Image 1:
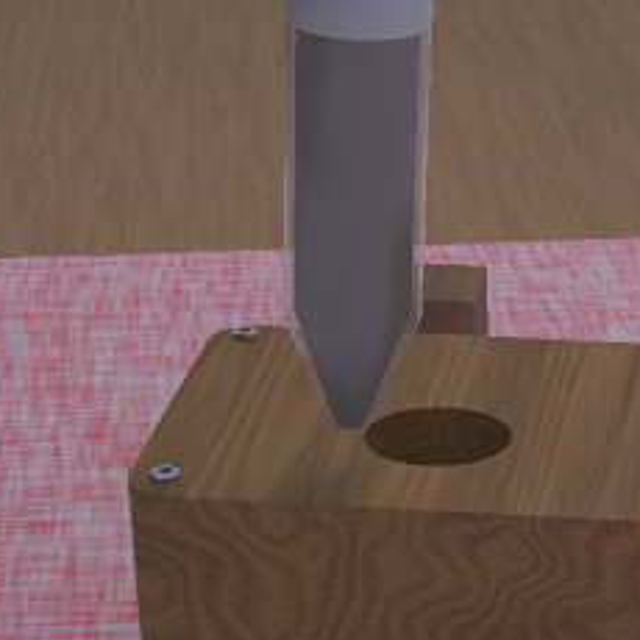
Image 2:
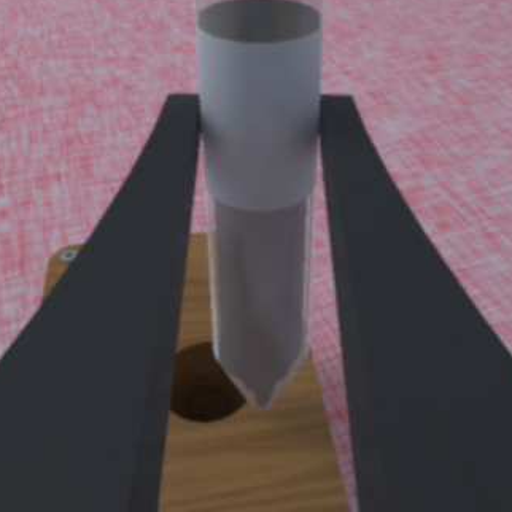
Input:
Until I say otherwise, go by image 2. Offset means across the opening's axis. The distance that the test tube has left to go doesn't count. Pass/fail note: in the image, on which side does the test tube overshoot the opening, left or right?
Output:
Right

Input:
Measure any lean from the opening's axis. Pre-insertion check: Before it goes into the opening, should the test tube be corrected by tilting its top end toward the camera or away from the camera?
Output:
Its top end should be tilted 3° toward the camera.

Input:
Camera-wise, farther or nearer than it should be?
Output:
Nearer

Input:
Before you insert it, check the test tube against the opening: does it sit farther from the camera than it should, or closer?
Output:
Closer

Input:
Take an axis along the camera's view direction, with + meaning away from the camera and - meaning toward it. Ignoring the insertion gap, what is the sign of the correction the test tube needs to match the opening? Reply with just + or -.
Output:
+
